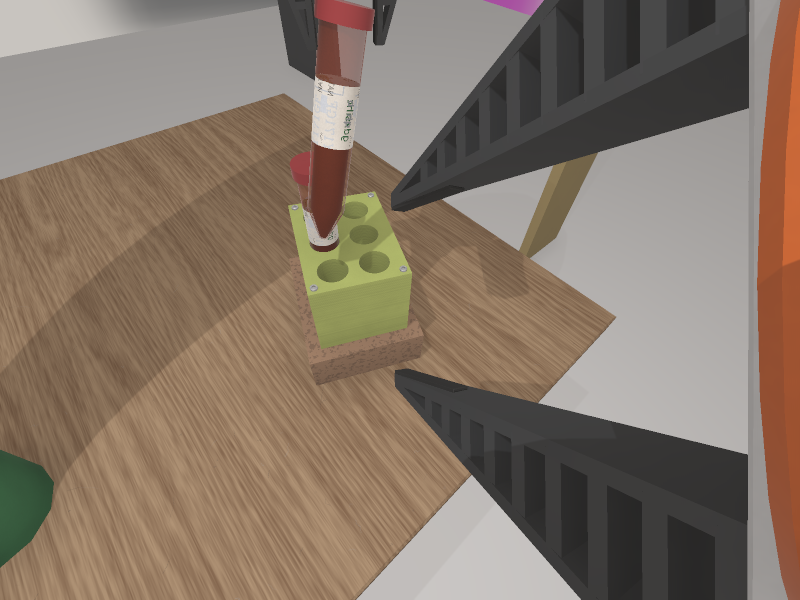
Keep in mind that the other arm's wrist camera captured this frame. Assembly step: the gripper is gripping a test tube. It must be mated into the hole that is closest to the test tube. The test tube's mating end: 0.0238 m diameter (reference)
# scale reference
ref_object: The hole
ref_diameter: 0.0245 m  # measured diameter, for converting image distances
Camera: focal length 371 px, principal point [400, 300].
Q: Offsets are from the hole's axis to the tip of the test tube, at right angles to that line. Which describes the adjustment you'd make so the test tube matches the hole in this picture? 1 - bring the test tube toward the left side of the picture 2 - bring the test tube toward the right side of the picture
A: 2
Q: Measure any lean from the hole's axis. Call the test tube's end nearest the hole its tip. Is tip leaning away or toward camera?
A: toward
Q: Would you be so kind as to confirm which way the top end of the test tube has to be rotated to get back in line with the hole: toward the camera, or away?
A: Toward
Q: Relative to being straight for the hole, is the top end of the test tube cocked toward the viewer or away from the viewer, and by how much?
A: Away from the viewer, 10°
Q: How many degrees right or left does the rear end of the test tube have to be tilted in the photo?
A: 13° left.
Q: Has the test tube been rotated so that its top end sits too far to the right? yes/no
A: yes
